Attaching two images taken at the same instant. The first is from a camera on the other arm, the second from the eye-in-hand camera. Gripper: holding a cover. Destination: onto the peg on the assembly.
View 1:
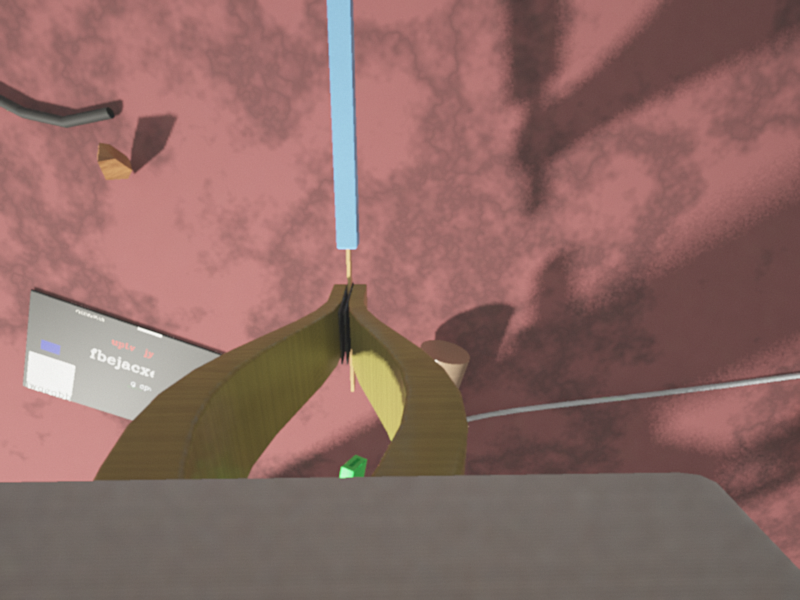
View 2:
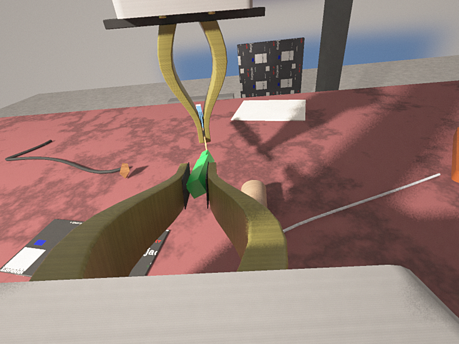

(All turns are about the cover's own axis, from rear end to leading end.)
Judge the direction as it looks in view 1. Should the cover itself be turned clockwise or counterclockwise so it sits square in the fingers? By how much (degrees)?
counterclockwise, 28 degrees
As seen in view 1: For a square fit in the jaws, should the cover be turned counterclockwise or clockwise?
counterclockwise
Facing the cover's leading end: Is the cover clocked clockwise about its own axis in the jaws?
yes
